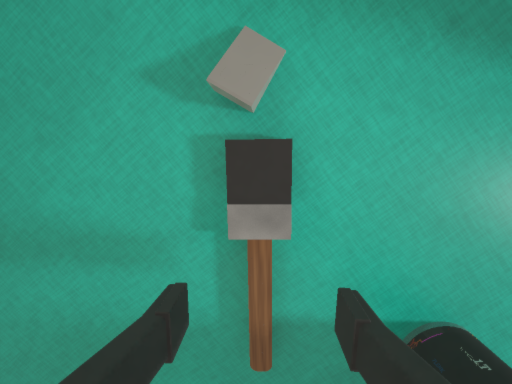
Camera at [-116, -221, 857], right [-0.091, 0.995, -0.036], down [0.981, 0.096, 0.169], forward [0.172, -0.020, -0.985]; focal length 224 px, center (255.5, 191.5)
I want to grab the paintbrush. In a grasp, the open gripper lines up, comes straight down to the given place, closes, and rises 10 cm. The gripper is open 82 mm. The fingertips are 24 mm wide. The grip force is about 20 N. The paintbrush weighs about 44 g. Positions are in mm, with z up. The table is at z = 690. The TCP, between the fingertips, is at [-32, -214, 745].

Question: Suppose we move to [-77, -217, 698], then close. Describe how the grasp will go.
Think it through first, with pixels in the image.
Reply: Open fingertips: [208, 206] and [320, 209]
Their height above the table: 8 mm
Way in: clear.
The fingers overlap it by 5 mm from their tips.
Width at the pads: 45 mm
Once gripped, the pads press on it head-on.
Weight: about 44 g
Center of mass: [259, 239], 26 mm horizontally from the middle of where it's gripped
The pads can hold that.
Answer: It's held firmly, and lifts cleanly.
